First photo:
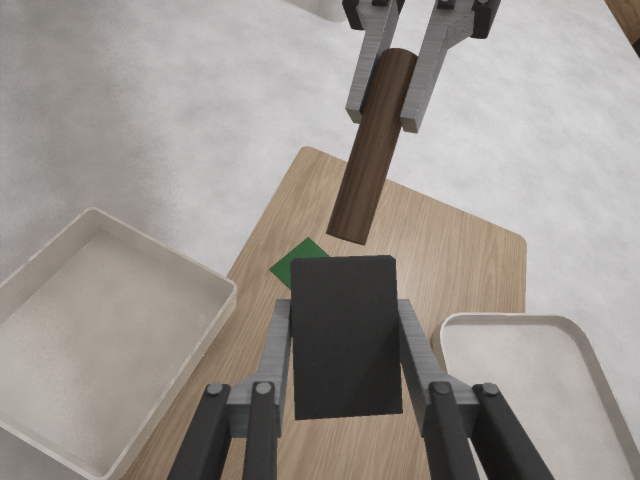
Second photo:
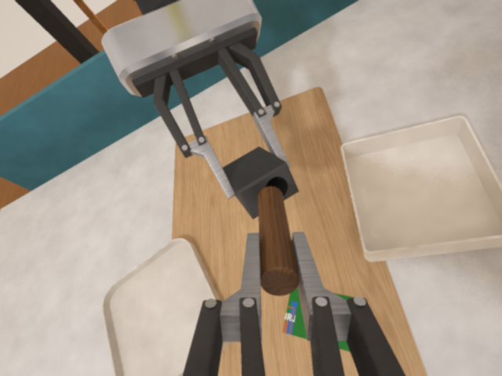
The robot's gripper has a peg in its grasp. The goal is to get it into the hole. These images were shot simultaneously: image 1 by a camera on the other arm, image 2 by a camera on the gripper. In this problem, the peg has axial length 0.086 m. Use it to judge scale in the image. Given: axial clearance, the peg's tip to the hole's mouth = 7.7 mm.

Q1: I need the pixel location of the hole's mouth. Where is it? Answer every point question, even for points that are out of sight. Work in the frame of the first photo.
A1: (326, 257)
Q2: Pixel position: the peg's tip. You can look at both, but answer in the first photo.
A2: (345, 239)
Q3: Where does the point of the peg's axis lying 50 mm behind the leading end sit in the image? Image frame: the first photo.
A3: (377, 134)
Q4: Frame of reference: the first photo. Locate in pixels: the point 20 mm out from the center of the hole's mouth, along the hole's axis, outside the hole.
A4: (324, 213)
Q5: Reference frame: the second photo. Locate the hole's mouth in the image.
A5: (276, 188)
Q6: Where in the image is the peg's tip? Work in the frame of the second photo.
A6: (270, 197)
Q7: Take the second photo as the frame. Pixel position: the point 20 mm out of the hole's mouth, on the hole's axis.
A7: (287, 197)
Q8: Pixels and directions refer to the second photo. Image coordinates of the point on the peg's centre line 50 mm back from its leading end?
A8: (274, 237)
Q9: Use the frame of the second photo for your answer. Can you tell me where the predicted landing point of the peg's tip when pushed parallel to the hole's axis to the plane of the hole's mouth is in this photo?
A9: (266, 194)
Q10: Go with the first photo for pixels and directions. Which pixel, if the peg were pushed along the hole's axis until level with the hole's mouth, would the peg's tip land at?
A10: (345, 256)
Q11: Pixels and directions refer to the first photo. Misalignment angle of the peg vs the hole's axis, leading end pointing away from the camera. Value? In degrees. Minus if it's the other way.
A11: 0
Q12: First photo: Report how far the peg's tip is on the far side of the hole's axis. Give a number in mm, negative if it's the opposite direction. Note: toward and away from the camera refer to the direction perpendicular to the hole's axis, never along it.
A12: 1
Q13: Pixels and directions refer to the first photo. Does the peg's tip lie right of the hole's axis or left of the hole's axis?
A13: Right
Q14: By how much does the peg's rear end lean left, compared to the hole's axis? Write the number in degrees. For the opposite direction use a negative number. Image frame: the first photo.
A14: -19
